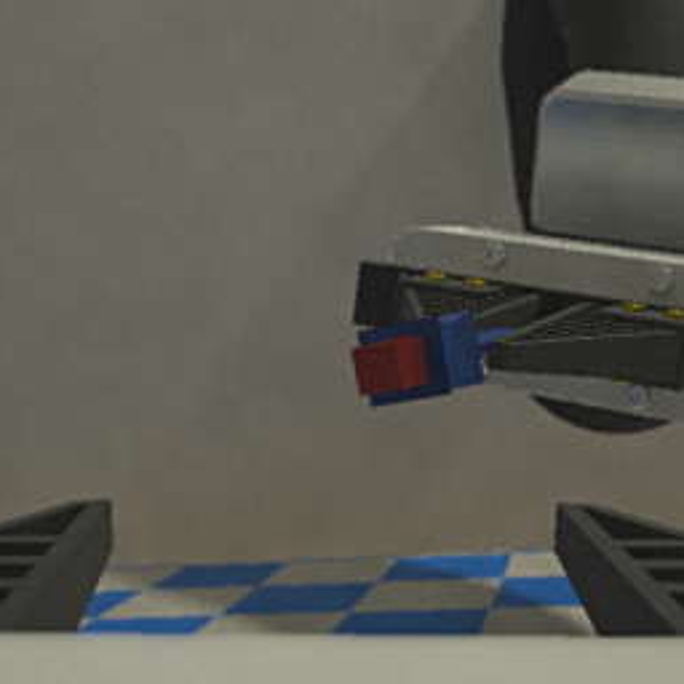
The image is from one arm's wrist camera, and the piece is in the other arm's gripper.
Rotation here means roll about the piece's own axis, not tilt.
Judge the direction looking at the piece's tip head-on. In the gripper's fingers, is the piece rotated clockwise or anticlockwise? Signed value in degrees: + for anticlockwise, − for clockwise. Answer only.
20

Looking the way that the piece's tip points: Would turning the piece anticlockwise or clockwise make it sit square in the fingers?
Anticlockwise

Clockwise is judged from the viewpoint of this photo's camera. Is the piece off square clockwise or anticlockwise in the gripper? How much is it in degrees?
20 degrees anticlockwise

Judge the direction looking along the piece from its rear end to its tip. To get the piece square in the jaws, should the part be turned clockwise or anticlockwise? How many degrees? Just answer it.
20 degrees anticlockwise

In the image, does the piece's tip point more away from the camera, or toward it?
Toward
